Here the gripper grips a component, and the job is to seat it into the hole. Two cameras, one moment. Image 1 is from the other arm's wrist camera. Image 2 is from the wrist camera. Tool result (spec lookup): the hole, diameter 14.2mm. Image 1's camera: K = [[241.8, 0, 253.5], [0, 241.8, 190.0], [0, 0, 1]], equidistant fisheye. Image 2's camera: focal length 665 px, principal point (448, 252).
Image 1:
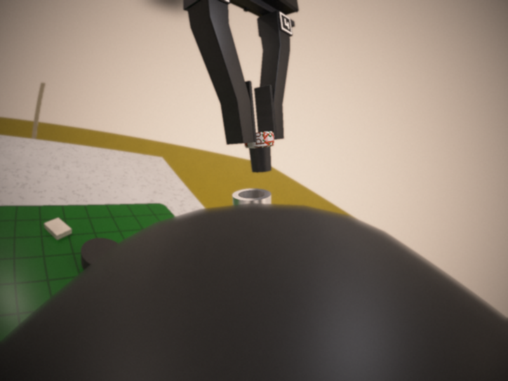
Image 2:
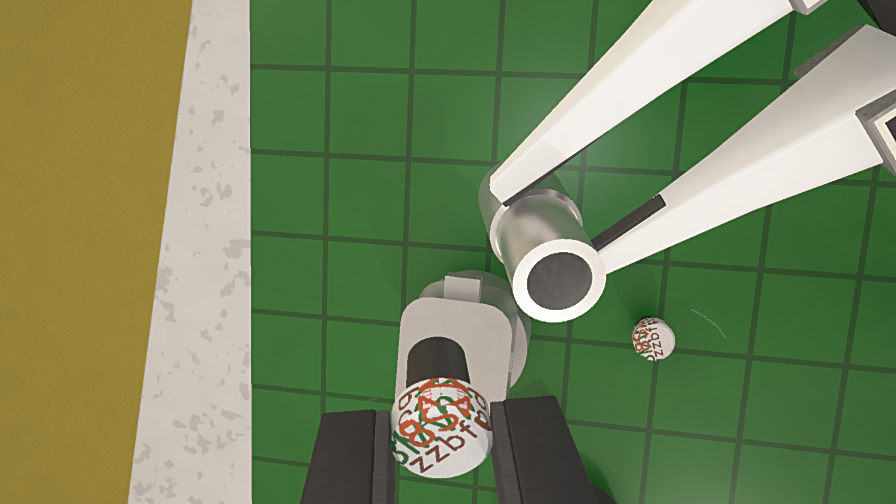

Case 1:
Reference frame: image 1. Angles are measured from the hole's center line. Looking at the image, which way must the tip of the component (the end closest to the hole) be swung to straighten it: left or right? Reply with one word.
left

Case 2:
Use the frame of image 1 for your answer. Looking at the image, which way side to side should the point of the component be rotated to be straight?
Left

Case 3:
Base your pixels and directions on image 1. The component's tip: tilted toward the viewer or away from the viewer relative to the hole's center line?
Toward

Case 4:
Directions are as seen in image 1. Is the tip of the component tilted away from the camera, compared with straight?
No

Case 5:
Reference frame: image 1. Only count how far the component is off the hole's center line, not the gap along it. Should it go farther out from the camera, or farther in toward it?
Farther in toward the camera, 30 mm.
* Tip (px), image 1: (261, 170)
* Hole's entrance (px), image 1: (251, 194)
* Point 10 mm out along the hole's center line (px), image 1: (251, 175)
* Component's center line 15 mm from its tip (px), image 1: (259, 147)
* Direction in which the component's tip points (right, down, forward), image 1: [0.09, 0.97, 0.22]
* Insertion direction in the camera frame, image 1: [0.03, 0.96, 0.29]
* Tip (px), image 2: (436, 359)
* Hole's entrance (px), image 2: (559, 281)
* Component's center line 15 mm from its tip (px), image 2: (439, 410)
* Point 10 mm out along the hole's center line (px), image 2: (570, 306)
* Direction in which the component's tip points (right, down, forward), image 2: [-0.06, -0.52, 0.85]
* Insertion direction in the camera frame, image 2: [-0.08, -0.44, 0.89]
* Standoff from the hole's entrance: 6 mm
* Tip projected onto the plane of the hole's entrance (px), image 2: (434, 344)
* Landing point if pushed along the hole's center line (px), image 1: (261, 179)
